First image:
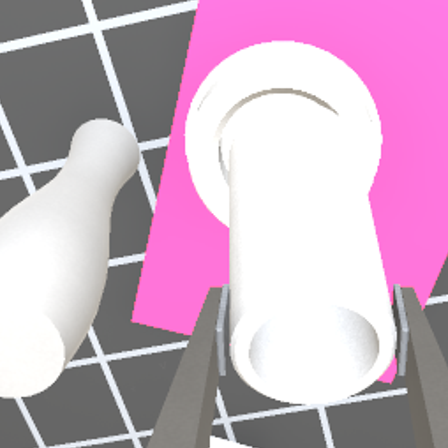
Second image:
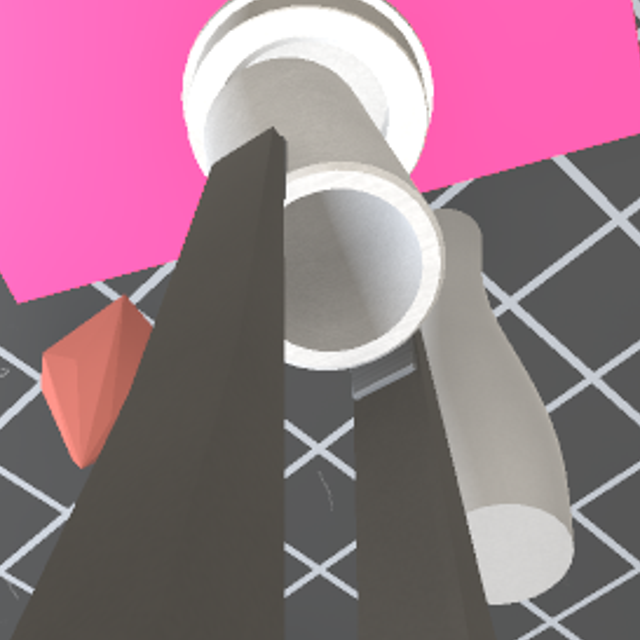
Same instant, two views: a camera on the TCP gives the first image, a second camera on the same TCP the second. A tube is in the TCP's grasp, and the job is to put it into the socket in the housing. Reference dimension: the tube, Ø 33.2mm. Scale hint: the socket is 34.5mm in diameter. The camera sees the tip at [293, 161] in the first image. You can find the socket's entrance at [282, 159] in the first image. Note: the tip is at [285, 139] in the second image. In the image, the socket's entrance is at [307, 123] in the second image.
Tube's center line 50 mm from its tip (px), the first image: [307, 289]
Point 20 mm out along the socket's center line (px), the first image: [280, 189]
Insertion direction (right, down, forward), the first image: [0.00, -0.55, 0.83]
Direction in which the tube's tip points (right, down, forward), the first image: [-0.06, -0.70, 0.71]
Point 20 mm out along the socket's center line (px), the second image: [307, 168]
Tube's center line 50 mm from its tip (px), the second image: [318, 227]
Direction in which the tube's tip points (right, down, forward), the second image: [-0.12, -0.41, 0.91]
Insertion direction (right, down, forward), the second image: [0.00, -0.55, 0.83]
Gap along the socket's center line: 9 mm
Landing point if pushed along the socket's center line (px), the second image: [286, 120]
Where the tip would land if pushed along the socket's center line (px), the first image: [294, 148]
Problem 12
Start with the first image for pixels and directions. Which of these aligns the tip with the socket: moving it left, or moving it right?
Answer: Left
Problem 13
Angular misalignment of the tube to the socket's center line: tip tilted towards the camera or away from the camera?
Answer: Towards
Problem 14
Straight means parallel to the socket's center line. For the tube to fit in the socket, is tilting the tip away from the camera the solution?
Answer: Yes
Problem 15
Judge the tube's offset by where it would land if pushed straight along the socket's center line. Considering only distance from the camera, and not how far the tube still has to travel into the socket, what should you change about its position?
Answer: Move it farther from the camera
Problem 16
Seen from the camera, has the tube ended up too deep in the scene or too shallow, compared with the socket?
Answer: Too shallow
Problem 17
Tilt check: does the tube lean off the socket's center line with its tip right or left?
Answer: Left
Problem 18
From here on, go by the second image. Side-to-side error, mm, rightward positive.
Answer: -4 mm
